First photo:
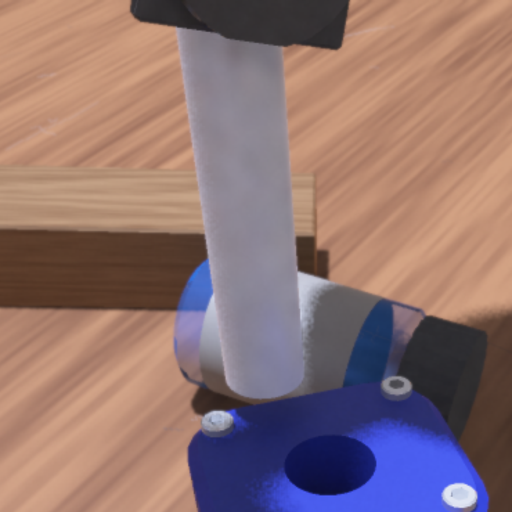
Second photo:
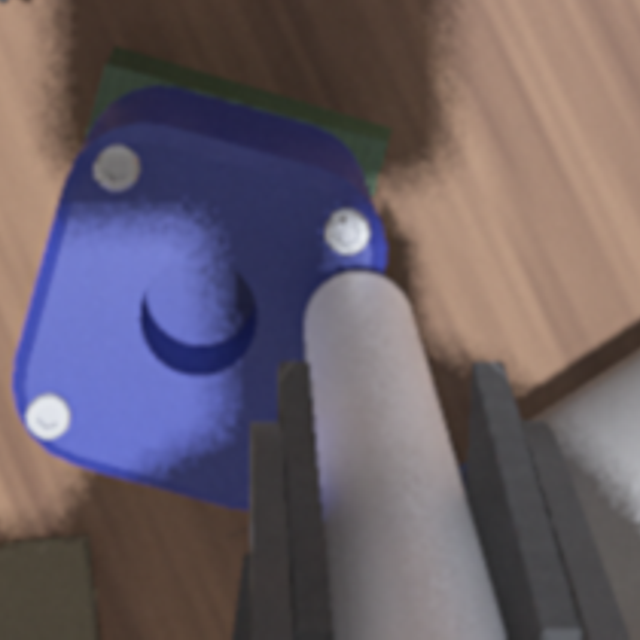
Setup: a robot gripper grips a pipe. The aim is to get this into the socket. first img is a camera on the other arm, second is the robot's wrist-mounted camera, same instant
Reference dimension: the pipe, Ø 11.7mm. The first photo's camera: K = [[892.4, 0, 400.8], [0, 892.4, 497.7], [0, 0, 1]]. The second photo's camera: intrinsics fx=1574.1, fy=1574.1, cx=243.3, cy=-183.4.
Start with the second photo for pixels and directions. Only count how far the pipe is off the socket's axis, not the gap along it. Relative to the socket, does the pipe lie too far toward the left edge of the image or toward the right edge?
It lies too far toward the right edge.
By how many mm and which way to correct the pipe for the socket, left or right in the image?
17.4 mm left
